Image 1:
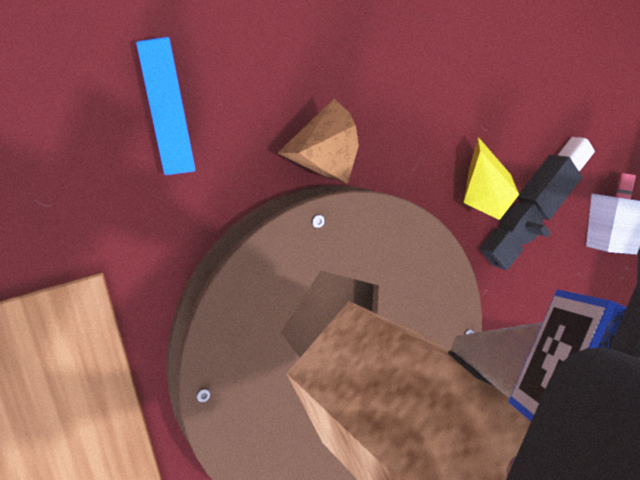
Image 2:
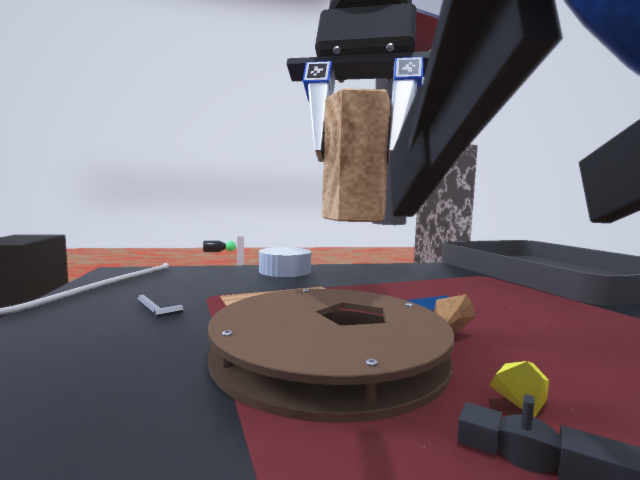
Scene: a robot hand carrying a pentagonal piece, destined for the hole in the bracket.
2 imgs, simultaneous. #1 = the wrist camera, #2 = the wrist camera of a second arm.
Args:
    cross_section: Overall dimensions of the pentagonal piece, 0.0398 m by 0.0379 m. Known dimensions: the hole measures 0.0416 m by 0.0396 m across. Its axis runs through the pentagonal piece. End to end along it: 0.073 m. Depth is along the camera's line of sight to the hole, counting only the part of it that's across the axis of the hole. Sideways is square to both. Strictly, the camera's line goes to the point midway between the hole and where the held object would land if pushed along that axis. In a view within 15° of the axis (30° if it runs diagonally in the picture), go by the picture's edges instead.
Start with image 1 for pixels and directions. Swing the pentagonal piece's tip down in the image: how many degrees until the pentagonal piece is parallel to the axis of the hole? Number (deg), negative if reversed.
0
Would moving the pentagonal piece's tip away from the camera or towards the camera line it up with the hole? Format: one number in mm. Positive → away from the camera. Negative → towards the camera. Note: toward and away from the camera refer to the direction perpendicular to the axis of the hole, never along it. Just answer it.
21.3
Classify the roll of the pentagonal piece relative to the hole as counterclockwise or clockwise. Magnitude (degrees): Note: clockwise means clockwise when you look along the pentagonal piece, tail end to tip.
9° clockwise
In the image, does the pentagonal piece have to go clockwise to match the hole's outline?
No.
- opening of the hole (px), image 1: (335, 324)
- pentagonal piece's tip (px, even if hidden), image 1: (354, 371)
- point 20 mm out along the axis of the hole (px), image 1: (363, 342)
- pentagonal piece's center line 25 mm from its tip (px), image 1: (406, 410)
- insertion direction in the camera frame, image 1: [-0.45, -0.19, 0.87]
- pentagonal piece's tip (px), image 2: (355, 219)
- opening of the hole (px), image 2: (353, 313)
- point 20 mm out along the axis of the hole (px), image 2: (354, 279)
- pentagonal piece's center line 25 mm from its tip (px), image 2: (356, 178)
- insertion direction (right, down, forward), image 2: [-0.02, 0.99, 0.12]
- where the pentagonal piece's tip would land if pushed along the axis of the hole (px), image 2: (352, 301)
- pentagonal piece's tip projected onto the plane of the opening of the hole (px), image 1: (280, 314)
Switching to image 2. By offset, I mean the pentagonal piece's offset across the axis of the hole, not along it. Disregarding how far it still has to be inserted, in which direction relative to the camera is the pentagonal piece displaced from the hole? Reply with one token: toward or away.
away
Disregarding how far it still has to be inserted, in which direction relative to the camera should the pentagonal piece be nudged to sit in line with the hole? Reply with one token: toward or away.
toward
